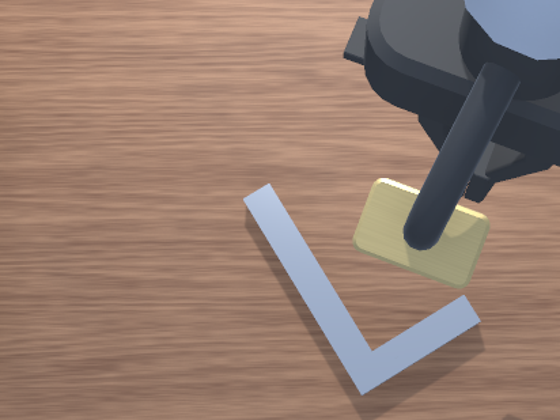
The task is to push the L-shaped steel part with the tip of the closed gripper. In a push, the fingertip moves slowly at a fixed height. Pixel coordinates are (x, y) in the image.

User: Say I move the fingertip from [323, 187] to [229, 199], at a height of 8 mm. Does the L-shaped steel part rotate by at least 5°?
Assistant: Yes.

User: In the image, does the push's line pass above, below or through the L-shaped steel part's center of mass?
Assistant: Above it

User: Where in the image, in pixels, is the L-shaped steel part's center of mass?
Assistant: [350, 304]

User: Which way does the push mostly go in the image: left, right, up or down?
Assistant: left
